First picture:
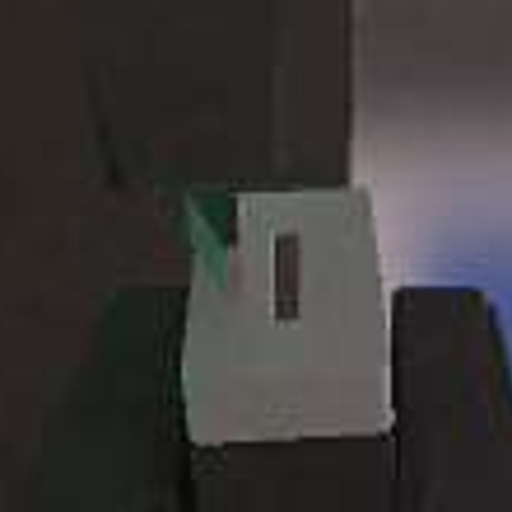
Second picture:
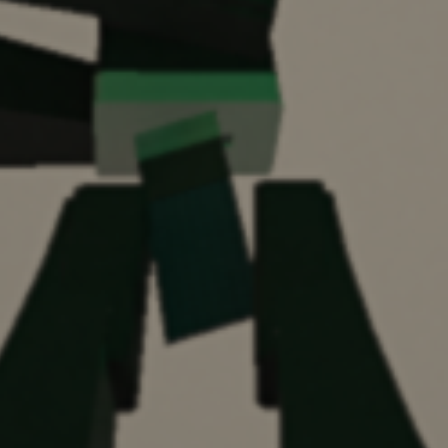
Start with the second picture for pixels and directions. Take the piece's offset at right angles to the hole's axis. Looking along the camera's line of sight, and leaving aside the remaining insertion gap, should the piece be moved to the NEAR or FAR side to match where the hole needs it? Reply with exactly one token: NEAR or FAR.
FAR
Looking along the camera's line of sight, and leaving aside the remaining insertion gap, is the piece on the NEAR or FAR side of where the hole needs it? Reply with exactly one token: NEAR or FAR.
NEAR
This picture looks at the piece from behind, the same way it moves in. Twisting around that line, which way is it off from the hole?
Counterclockwise.
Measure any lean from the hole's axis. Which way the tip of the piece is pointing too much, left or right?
It points too much to the left.
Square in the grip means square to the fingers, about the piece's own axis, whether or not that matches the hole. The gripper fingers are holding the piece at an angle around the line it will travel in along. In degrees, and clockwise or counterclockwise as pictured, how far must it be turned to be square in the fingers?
12.0 degrees, clockwise
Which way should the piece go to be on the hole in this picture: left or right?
right
